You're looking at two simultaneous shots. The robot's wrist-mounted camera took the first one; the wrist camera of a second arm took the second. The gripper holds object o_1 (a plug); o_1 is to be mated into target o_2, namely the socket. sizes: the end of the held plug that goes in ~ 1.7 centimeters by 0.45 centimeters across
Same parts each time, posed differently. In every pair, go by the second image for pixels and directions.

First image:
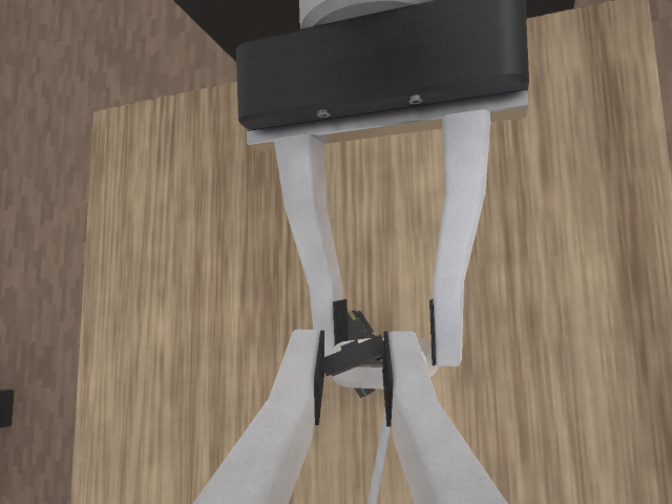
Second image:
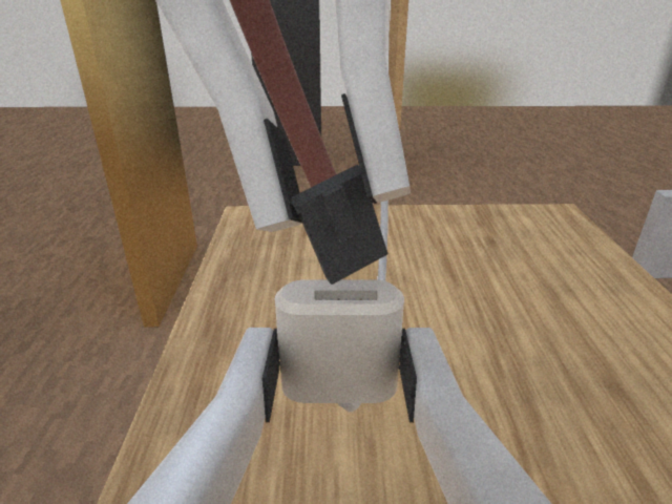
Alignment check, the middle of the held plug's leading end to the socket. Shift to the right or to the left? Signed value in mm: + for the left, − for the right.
2.8
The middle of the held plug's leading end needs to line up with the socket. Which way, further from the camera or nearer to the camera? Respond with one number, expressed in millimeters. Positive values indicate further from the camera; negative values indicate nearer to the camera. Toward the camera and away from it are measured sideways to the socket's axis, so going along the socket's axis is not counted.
0.4
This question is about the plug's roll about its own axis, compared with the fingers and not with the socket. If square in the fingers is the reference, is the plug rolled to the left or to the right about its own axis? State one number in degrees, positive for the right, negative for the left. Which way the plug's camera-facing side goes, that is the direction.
23
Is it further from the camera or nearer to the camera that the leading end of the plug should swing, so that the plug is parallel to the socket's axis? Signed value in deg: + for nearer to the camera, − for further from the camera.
9
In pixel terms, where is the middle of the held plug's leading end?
(356, 266)

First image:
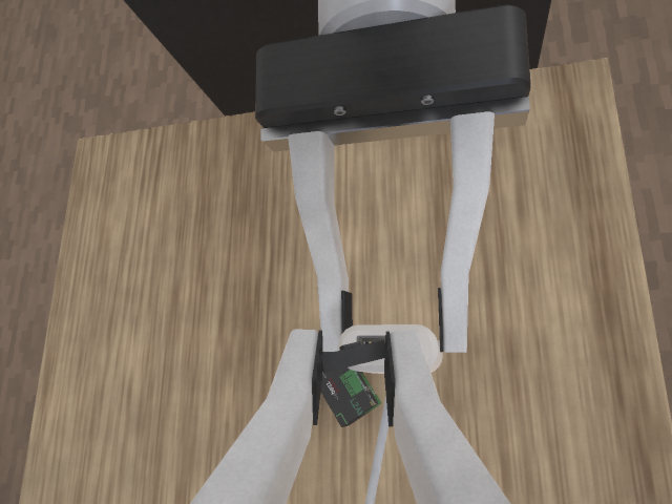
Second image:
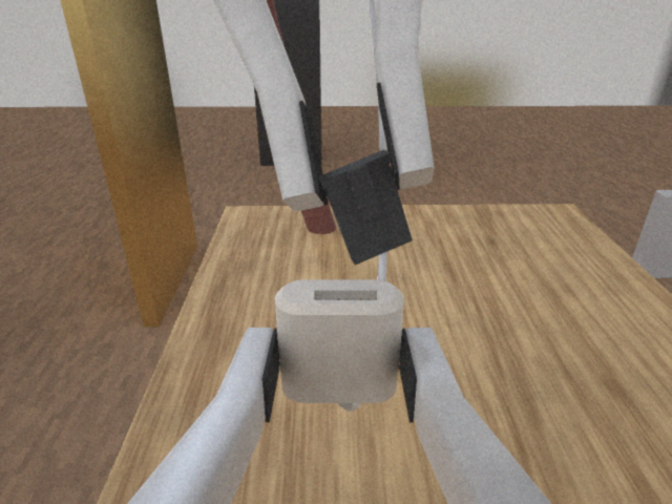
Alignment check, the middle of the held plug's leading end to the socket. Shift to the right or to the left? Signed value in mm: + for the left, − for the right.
9.2
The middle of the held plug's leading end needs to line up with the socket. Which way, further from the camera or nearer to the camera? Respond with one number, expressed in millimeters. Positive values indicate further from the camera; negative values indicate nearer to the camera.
-6.5
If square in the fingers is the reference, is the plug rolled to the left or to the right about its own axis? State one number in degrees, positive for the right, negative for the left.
14
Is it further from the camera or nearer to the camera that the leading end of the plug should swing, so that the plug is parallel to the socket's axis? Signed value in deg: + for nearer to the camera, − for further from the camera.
0
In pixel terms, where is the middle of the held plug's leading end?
(381, 250)
